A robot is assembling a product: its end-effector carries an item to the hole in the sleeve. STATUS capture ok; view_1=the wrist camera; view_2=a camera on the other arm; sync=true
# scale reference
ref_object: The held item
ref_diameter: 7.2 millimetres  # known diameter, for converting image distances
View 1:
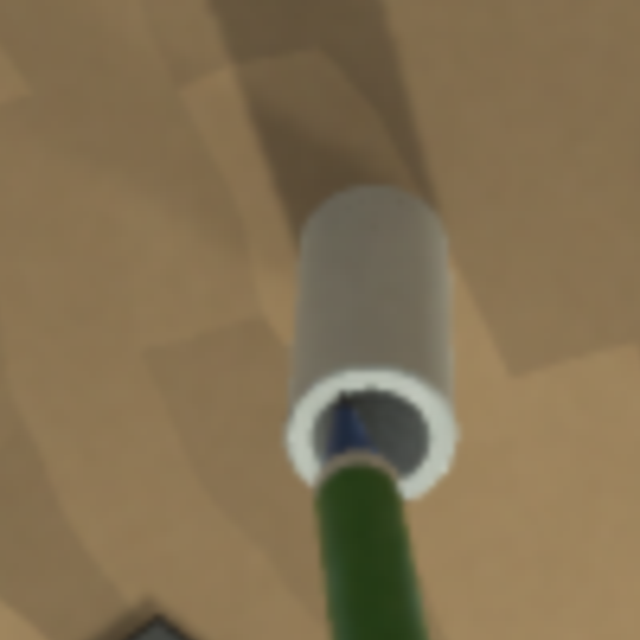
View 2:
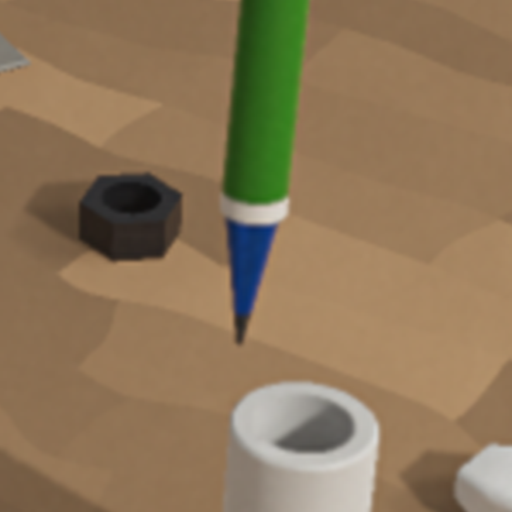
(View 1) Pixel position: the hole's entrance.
[370, 439]
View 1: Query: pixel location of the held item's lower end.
[341, 394]
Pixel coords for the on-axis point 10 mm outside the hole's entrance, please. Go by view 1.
[369, 501]
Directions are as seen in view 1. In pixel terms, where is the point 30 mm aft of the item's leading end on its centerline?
[370, 577]
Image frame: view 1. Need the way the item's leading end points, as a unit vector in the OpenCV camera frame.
[-0.10, -0.47, 0.88]
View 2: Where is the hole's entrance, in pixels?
[303, 423]
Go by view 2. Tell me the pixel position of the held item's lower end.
[239, 343]
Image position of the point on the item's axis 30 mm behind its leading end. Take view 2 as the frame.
[264, 98]
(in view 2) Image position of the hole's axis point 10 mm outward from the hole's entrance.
[310, 350]
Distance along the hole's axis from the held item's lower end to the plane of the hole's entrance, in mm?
6 mm
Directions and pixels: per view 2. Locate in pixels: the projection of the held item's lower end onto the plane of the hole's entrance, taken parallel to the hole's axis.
[235, 388]
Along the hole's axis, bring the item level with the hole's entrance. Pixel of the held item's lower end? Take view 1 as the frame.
[342, 356]
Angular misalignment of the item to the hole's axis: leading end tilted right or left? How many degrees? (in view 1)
Left, 5 degrees
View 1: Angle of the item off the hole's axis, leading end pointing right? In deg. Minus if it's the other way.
-5
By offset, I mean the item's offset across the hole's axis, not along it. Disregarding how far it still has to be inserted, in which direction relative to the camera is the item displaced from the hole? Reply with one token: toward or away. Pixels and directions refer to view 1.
toward
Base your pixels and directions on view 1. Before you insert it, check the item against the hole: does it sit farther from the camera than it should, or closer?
Closer
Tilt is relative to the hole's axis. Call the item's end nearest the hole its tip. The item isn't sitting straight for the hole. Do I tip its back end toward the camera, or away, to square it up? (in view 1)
Away
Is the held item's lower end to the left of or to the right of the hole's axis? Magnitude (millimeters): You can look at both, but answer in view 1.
Left, 3 mm
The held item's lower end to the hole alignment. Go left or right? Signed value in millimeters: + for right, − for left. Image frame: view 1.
3
